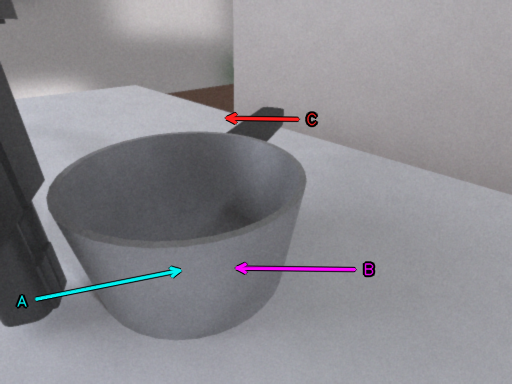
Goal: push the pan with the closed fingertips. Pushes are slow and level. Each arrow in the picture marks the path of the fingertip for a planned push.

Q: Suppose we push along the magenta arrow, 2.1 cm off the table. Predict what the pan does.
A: It slides, and turns clockwise by about 15° (seen from above).
